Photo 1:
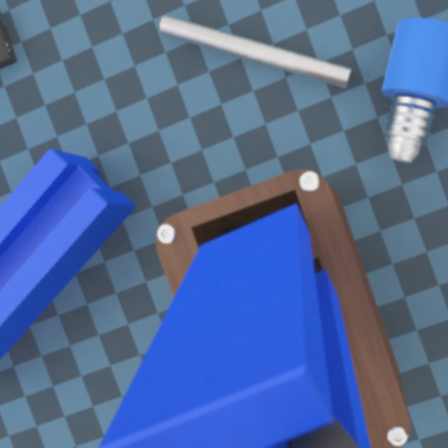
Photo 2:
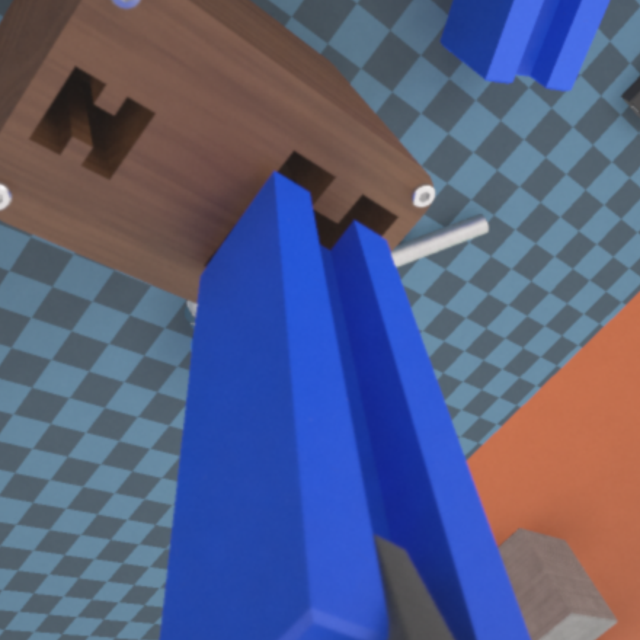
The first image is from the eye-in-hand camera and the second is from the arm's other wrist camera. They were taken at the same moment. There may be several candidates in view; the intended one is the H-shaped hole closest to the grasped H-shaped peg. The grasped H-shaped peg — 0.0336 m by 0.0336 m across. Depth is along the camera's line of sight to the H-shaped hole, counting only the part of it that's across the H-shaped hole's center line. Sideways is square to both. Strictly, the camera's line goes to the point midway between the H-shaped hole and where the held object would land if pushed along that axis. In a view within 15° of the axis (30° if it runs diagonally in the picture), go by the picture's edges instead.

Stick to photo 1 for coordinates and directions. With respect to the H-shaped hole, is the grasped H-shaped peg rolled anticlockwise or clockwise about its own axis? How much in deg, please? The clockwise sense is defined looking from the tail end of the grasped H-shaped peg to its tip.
Anticlockwise, 4 degrees

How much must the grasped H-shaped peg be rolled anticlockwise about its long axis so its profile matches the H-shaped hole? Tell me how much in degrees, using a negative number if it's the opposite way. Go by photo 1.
-4

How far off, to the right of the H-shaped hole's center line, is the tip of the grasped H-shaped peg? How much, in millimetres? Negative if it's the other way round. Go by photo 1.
4

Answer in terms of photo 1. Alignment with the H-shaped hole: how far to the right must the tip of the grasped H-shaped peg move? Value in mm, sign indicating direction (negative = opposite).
-4

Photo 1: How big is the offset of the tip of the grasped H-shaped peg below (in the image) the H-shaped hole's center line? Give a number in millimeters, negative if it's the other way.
3

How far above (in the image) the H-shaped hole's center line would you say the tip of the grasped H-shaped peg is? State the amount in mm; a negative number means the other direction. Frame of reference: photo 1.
-3

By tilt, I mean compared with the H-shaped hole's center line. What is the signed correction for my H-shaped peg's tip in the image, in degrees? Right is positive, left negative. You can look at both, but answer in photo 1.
7°

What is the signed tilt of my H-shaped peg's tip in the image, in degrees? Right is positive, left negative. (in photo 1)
-7°

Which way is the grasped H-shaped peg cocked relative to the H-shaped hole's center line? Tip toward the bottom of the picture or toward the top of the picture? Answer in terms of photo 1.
Up

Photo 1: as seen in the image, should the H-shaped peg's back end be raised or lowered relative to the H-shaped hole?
it should be raised.
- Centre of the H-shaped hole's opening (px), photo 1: (260, 261)
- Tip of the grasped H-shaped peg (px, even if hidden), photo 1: (269, 270)
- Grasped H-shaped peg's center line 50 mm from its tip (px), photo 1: (264, 329)
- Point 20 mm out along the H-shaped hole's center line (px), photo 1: (250, 265)
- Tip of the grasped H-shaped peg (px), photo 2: (293, 256)
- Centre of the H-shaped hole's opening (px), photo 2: (303, 240)
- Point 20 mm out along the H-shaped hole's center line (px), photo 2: (328, 286)
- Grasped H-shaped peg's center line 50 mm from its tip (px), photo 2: (307, 378)
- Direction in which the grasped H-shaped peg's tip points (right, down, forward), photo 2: [-0.10, -0.50, 0.86]
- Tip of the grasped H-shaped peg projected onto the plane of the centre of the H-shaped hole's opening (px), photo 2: (286, 243)
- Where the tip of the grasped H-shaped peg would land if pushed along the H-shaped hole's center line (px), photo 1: (272, 269)

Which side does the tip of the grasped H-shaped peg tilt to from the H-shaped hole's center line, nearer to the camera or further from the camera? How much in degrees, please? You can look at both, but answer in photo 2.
Further, 12 degrees

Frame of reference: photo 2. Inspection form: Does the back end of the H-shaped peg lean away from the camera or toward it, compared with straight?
The back end leans 12° toward the camera.
